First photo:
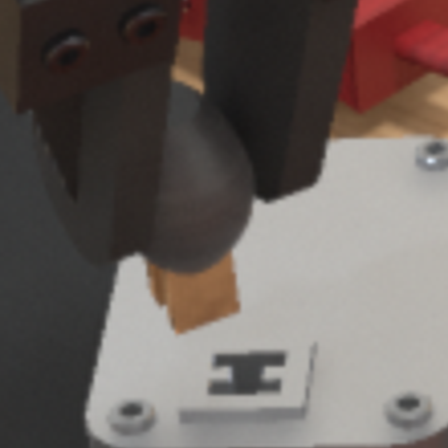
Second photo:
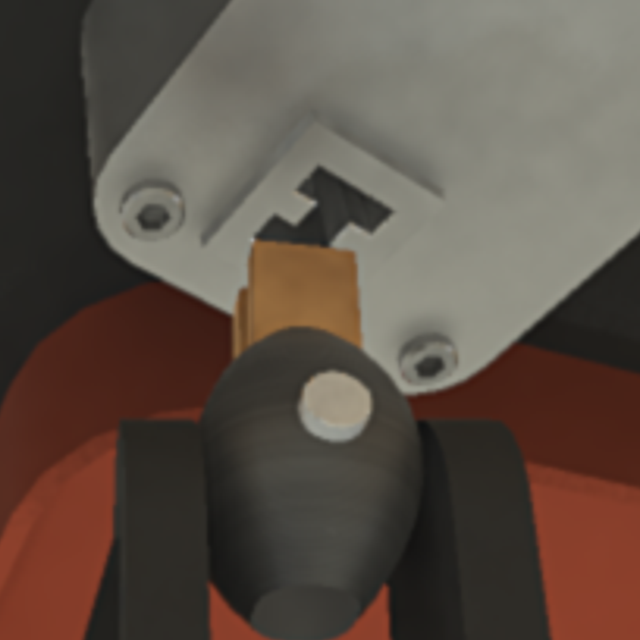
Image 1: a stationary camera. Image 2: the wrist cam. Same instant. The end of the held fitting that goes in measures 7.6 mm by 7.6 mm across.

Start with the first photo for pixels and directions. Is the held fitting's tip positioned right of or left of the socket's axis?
Left

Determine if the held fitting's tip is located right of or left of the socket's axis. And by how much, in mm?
4.7 mm left

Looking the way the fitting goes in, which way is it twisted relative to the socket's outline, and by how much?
Counterclockwise, 28°

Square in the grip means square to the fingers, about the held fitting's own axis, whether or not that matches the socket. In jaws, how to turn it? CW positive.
-5°

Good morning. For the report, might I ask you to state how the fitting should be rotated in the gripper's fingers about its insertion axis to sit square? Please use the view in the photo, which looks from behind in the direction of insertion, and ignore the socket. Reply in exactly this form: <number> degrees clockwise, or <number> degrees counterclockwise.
5 degrees counterclockwise

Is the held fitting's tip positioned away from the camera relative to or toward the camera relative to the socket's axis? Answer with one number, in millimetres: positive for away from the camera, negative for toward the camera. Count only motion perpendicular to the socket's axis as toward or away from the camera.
0.5

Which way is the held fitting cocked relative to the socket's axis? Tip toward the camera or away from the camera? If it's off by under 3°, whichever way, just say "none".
Away

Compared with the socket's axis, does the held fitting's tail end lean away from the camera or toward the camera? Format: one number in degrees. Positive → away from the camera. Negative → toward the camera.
-10

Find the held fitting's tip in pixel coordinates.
(195, 304)

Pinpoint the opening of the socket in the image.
(246, 372)

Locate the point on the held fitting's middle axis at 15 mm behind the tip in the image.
(179, 202)

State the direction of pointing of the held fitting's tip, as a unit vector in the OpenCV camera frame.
[0.08, 0.69, 0.72]

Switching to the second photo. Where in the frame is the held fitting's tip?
(292, 278)

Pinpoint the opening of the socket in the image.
(323, 225)

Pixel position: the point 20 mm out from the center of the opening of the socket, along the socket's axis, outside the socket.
(365, 397)

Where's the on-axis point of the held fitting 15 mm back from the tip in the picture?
(298, 440)

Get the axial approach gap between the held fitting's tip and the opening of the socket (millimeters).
9.5

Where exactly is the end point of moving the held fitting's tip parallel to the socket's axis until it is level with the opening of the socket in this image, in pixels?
(276, 203)

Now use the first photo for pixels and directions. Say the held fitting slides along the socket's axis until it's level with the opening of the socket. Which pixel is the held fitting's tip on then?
(204, 375)
